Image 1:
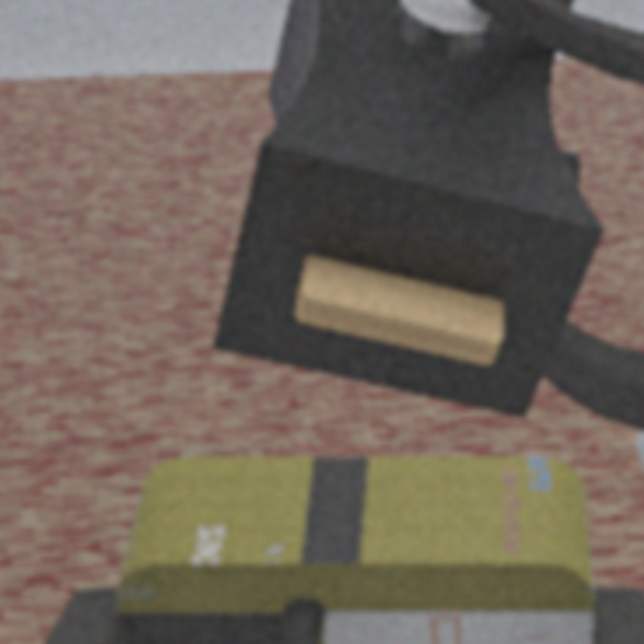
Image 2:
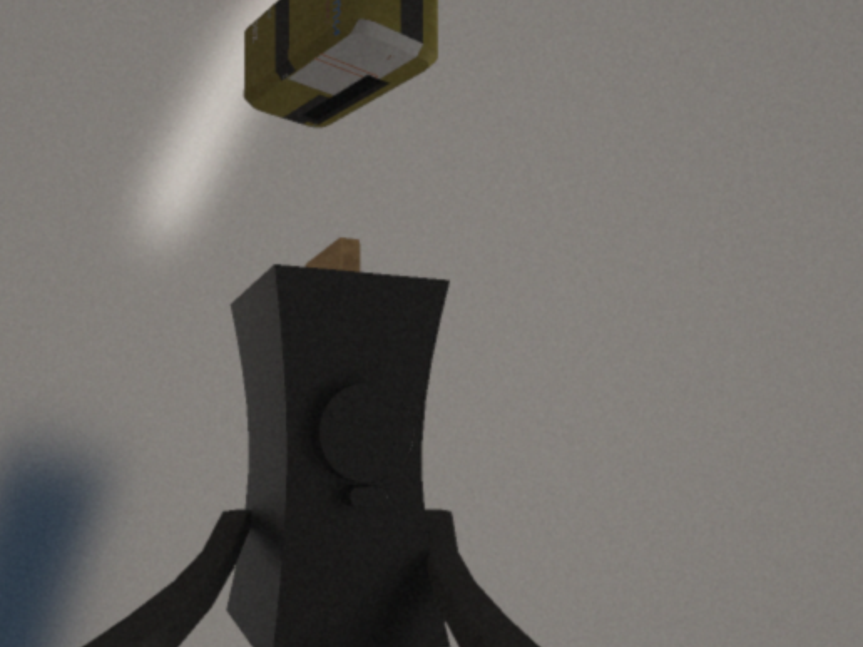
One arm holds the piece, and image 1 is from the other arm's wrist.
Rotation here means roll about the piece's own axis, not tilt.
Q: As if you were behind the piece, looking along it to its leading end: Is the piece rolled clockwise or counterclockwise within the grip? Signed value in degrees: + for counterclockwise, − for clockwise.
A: -22.3
